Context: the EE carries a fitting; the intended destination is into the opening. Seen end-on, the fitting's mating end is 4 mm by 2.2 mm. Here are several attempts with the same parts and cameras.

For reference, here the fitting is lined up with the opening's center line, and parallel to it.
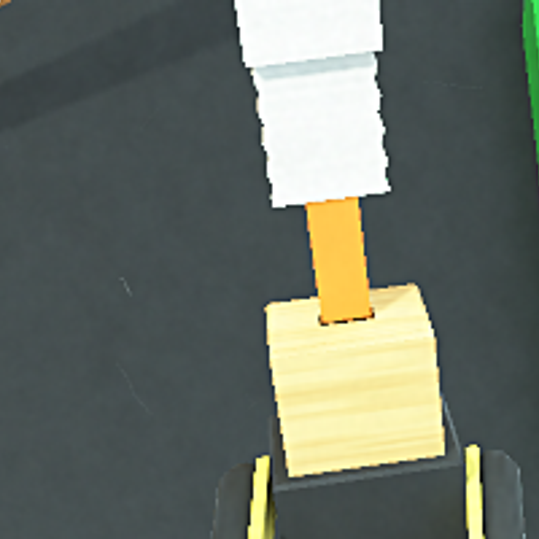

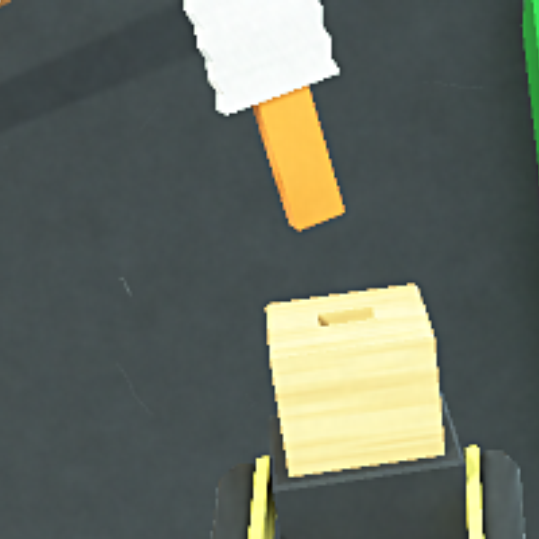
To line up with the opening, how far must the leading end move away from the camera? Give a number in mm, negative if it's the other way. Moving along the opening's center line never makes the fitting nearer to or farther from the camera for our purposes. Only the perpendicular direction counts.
0.1
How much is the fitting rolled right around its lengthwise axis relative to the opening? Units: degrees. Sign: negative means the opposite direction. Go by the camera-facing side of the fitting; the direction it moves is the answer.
15.4

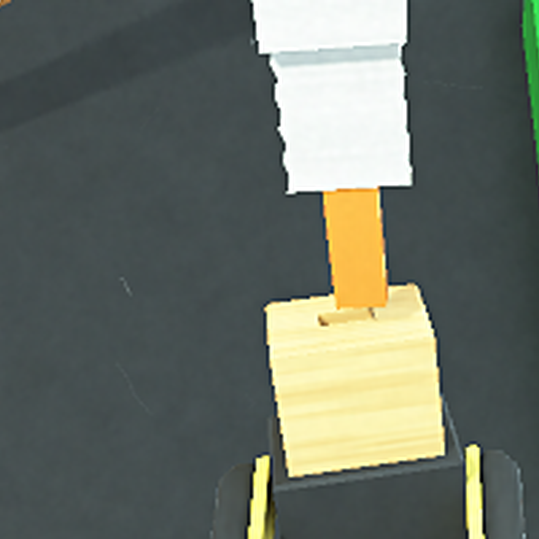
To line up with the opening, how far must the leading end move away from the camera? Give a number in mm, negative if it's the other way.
3.0
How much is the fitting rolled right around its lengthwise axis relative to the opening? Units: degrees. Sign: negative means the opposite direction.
-8.1

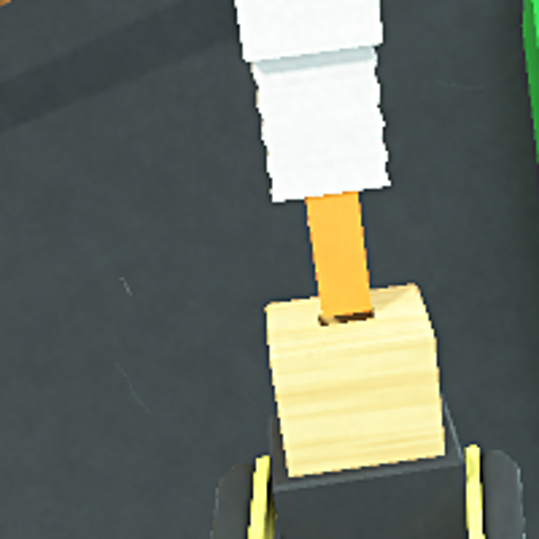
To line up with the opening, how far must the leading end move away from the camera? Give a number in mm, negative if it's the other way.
-0.2
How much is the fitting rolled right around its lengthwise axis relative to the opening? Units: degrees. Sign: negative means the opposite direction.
0.0

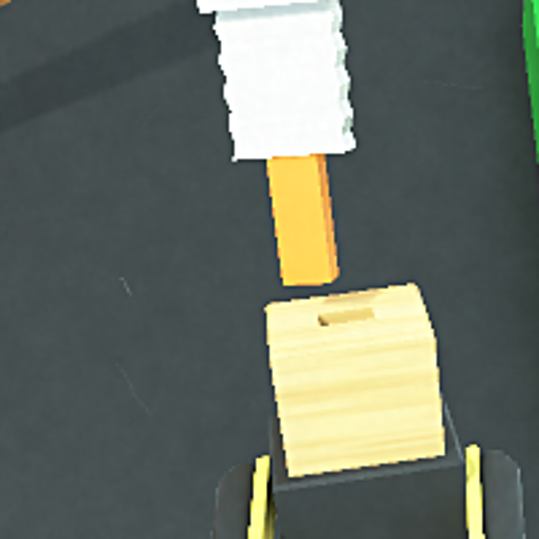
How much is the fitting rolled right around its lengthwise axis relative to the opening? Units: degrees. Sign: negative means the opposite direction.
-18.3
